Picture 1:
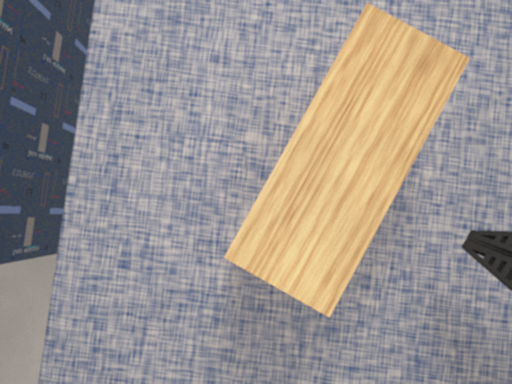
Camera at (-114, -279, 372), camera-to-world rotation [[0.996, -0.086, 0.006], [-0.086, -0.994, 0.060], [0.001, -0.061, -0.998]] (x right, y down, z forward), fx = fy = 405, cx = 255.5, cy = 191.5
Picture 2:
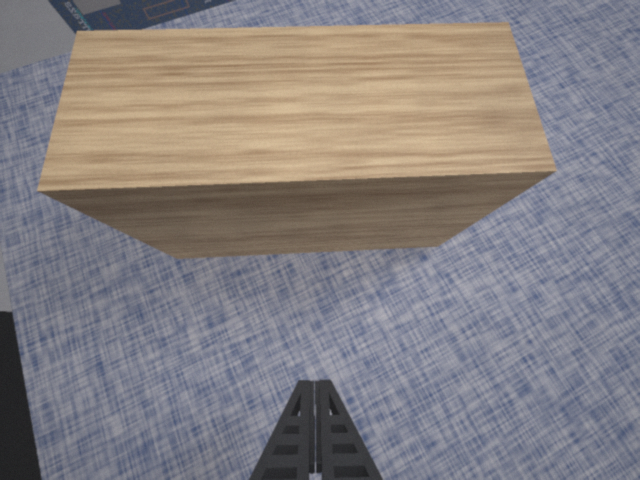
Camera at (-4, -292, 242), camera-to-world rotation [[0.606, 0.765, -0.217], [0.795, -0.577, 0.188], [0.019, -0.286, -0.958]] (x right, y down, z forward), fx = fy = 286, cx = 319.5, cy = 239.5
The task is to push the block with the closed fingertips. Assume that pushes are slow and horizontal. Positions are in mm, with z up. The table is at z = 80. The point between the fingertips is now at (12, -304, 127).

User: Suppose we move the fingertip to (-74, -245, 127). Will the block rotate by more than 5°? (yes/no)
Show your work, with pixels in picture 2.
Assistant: The push goes from (314, 384) to (303, 138).
In picture 2, it goes mostly up.
The center of mass is at (305, 167).
The push's line passes through the center of mass.
Pushing up, through the center of mass, slides it with almost no turn.
Answer: no

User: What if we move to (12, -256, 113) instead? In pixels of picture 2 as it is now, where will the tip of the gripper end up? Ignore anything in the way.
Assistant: (401, 305)

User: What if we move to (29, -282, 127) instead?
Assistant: (391, 385)

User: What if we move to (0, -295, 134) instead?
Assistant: (315, 341)
